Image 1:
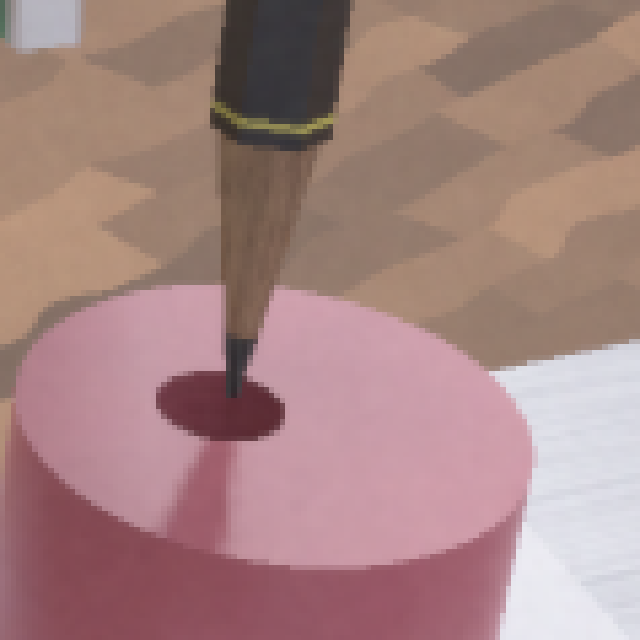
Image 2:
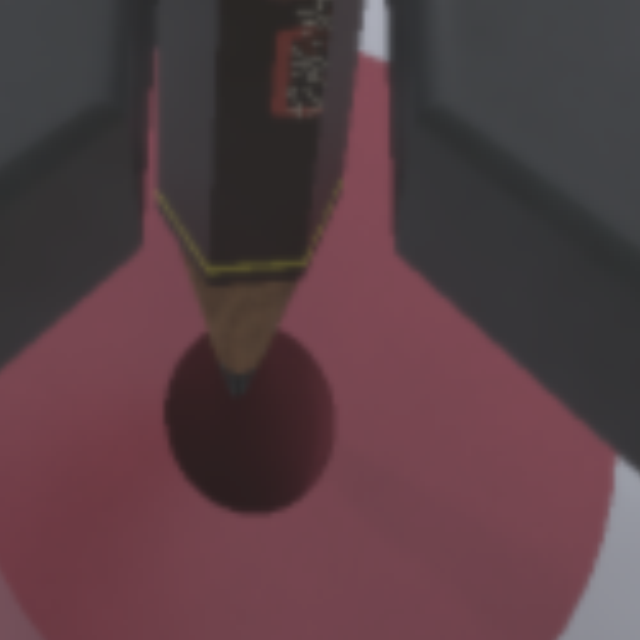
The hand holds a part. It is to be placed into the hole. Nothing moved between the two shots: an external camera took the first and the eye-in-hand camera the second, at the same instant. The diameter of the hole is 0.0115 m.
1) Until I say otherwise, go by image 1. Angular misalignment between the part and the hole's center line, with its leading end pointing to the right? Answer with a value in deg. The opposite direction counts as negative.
1
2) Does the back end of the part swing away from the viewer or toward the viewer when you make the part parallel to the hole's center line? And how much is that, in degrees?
toward, 11°
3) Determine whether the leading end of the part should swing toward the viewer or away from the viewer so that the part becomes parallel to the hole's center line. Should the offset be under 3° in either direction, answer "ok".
away
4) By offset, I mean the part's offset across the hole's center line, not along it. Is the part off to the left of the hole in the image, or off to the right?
It's off to the right.
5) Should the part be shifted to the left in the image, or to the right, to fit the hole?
It should be shifted to the left.
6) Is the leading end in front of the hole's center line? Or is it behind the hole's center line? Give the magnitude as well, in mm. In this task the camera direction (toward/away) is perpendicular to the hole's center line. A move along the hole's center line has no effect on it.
behind, 1.5 mm
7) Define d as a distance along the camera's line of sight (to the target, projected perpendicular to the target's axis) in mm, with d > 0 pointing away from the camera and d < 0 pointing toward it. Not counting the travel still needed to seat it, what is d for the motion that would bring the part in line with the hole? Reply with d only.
-1.5
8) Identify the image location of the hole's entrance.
(220, 406)
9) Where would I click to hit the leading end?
(232, 397)
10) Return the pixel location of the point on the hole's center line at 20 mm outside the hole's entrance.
(253, 212)
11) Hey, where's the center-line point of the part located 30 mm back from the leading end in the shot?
(278, 74)
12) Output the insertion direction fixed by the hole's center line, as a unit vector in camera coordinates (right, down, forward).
[-0.04, 0.83, 0.56]
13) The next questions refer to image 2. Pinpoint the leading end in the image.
(237, 388)
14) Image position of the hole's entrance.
(250, 414)
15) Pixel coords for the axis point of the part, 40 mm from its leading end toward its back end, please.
(258, 57)
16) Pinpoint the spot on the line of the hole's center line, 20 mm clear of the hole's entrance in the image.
(325, 297)
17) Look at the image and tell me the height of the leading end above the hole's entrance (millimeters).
0.2 mm
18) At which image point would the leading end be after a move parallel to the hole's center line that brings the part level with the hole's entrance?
(236, 389)
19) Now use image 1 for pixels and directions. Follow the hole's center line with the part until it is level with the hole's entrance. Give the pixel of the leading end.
(231, 398)
